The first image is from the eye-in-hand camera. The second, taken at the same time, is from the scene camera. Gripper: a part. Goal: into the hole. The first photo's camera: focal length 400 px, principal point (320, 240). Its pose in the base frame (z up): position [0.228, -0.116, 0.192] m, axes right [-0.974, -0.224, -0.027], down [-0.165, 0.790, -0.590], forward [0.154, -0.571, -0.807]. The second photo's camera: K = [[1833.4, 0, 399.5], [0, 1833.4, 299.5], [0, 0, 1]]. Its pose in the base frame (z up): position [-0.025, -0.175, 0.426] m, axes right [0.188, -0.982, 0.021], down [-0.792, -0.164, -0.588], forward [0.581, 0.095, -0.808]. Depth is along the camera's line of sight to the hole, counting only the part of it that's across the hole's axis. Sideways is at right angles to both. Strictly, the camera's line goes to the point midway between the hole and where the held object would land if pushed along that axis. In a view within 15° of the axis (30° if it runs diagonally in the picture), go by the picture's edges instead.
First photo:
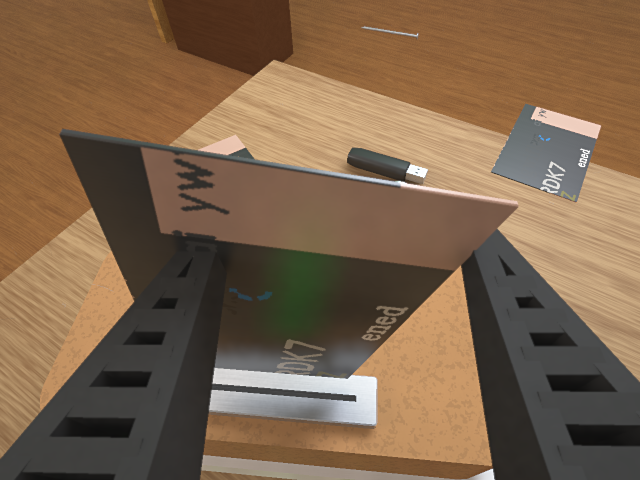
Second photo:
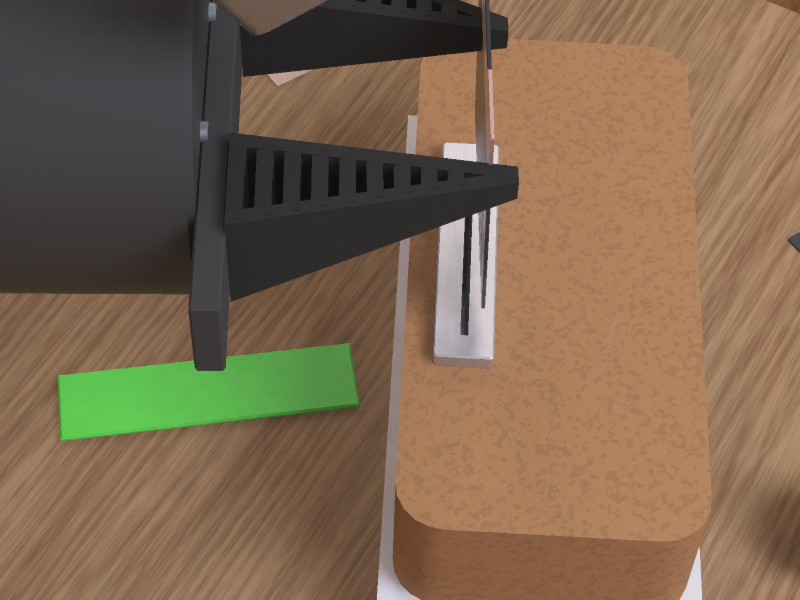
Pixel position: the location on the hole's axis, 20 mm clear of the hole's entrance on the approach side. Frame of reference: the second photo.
(471, 194)
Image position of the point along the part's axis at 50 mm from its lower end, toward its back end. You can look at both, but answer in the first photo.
(276, 298)
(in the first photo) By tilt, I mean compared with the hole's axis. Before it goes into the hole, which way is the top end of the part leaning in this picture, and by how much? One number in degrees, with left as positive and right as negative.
-10°
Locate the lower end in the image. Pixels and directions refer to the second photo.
(479, 207)
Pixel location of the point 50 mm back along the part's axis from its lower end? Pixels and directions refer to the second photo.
(484, 108)
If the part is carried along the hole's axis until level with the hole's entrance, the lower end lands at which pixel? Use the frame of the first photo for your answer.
(264, 383)
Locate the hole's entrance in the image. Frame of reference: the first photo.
(269, 391)
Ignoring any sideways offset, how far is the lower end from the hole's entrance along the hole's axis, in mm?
12.9 mm
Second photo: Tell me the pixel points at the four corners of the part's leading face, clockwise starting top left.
(475, 115), (478, 115), (484, 303), (481, 303)
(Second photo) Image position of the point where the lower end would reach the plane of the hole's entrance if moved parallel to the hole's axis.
(476, 239)
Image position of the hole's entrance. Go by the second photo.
(467, 245)
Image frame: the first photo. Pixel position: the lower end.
(258, 370)
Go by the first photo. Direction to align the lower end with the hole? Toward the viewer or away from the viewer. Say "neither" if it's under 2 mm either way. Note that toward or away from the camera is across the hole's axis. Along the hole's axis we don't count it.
toward
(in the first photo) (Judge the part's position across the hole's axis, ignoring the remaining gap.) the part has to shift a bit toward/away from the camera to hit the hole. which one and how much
toward, 3.0 mm
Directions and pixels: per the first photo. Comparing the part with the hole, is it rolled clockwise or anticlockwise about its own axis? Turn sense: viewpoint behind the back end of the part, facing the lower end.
anticlockwise
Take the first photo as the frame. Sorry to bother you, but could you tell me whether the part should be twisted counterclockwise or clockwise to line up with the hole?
Clockwise
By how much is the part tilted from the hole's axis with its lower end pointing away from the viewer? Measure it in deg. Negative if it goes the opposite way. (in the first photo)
9
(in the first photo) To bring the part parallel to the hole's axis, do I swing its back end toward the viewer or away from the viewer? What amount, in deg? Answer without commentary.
away, 9°
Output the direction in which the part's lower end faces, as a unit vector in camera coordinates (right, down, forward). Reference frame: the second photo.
[0.02, 0.39, 0.92]
